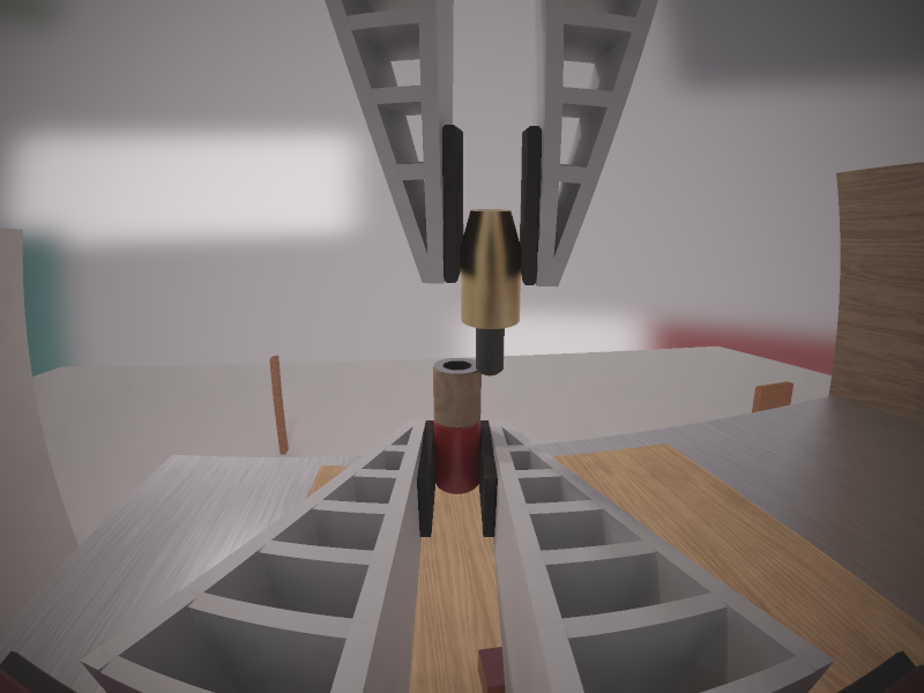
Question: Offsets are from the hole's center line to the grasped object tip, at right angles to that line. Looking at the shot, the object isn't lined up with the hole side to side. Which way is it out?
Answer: Right
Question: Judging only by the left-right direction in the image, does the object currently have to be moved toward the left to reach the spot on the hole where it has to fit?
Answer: Yes
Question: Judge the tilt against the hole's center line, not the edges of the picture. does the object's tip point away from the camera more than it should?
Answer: yes
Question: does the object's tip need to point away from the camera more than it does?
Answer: no
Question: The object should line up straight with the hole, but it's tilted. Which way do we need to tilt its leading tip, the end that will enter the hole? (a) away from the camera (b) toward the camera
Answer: b
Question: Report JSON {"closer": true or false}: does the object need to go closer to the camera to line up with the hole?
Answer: {"closer": false}
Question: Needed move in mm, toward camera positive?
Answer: -4.4 mm
